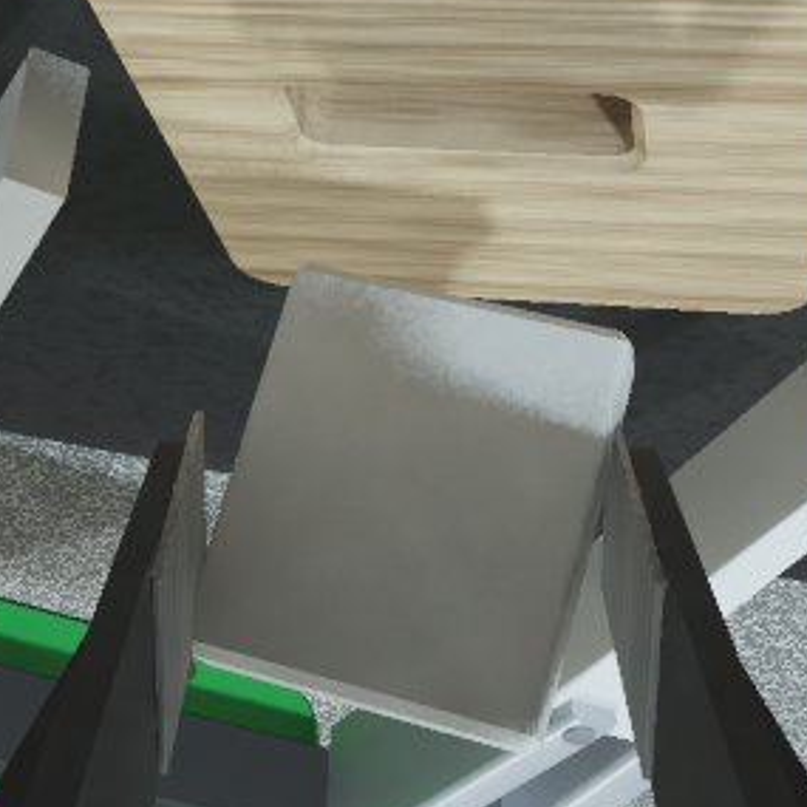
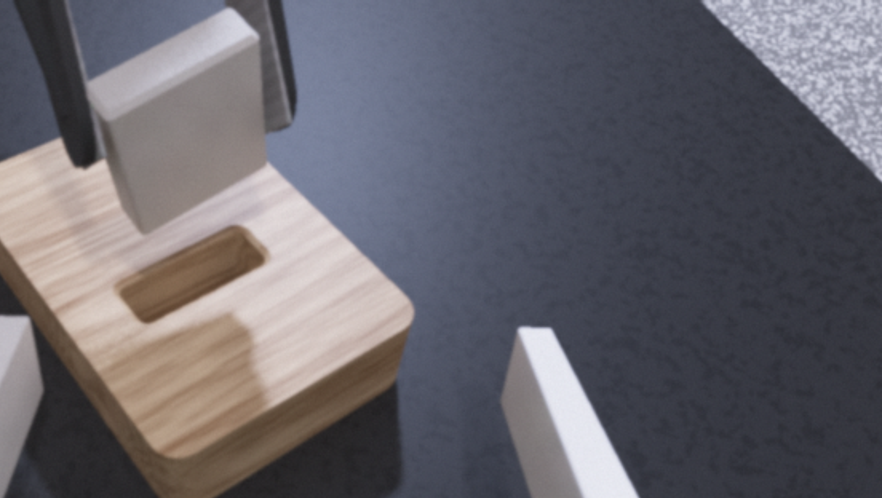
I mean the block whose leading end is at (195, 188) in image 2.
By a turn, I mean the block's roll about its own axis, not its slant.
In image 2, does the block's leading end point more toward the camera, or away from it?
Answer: Away
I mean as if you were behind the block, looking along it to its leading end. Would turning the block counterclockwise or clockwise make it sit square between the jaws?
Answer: Clockwise
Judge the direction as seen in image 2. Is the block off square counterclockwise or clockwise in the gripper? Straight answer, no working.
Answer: Counterclockwise
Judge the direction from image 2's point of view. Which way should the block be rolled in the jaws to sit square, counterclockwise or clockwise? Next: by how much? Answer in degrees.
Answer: 10° clockwise
